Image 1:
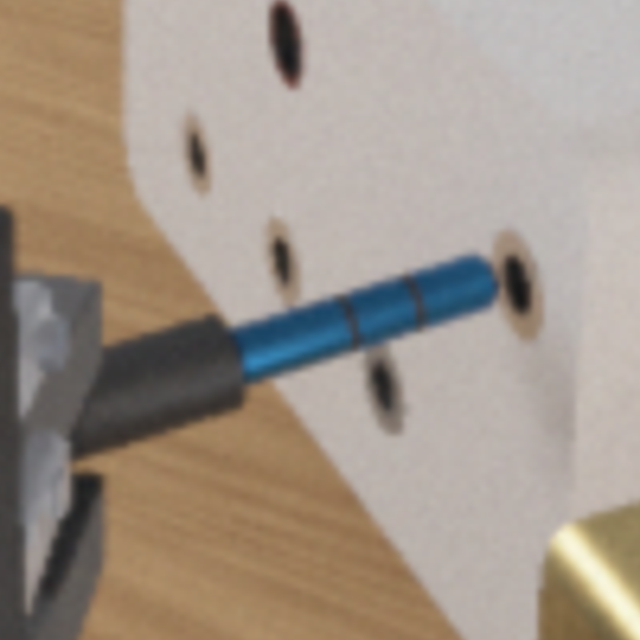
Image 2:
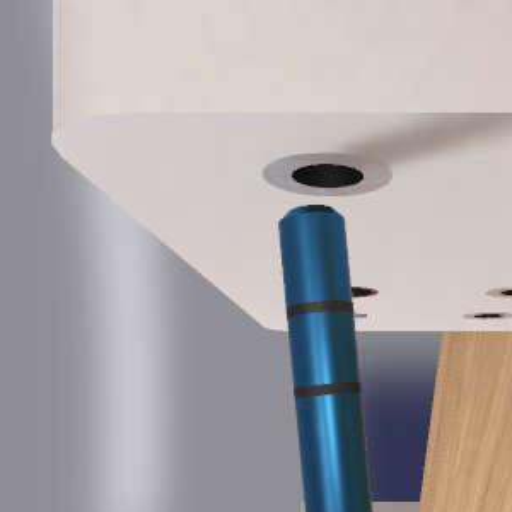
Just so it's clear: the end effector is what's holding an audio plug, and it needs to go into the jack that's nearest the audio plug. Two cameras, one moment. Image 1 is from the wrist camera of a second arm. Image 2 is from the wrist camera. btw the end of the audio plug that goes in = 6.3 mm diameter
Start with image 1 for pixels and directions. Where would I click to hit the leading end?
x=489, y=278
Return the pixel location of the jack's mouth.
x=517, y=285
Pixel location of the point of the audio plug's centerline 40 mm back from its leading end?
x=133, y=390
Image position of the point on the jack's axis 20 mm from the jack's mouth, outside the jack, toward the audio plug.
x=346, y=323
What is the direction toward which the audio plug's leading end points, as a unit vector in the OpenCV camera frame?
[0.90, -0.22, 0.38]
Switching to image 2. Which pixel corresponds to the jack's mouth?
x=327, y=176
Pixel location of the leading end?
x=310, y=211
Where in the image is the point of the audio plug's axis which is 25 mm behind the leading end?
x=335, y=474
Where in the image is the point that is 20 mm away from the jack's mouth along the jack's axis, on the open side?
x=327, y=387
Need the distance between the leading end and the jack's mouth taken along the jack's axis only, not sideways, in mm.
3.4 mm
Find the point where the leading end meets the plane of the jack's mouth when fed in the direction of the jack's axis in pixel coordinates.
x=310, y=176
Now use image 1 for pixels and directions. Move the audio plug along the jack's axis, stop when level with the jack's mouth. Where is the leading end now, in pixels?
x=518, y=272
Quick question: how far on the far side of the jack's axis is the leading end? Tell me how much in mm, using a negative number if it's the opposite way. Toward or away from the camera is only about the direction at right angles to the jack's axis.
-0.9
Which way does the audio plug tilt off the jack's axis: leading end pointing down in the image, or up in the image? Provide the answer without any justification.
up
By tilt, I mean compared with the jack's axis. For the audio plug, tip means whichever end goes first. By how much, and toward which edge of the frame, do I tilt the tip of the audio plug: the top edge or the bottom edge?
5° toward the bottom edge
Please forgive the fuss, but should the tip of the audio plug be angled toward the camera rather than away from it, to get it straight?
No
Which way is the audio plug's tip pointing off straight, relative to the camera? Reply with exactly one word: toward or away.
toward
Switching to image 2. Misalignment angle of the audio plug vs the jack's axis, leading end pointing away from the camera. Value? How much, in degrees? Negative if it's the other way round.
0
